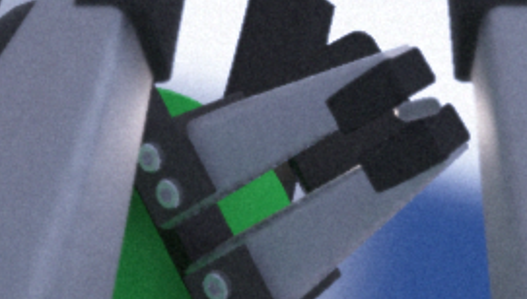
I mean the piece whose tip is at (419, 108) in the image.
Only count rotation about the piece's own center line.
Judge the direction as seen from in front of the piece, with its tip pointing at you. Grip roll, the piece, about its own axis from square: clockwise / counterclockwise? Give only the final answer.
clockwise

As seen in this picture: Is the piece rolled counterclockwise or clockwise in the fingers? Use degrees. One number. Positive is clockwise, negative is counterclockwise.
+15

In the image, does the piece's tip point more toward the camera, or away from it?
toward

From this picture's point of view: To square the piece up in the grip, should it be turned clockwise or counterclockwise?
counterclockwise
